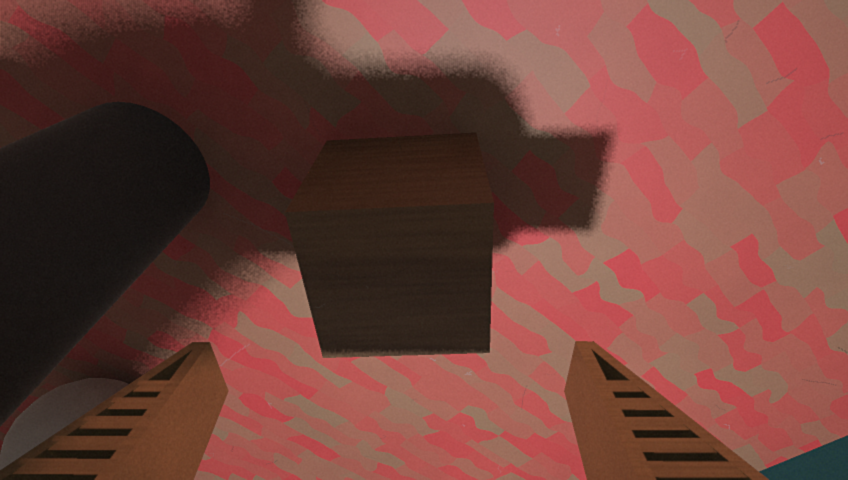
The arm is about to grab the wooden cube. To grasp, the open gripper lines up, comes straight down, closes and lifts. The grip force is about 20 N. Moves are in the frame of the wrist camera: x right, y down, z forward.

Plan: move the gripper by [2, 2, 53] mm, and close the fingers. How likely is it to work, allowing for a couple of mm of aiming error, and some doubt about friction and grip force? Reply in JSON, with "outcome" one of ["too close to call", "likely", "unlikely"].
{"outcome": "too close to call"}
